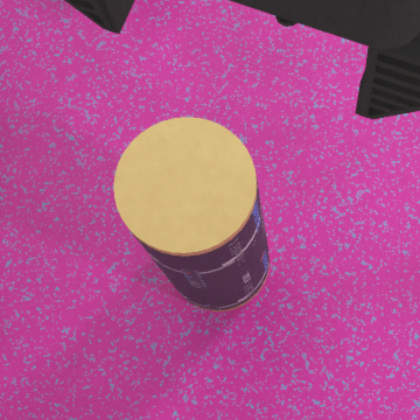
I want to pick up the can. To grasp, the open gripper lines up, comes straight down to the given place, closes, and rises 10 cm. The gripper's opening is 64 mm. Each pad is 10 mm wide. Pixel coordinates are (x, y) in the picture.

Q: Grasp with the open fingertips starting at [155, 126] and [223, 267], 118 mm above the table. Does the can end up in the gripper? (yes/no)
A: yes
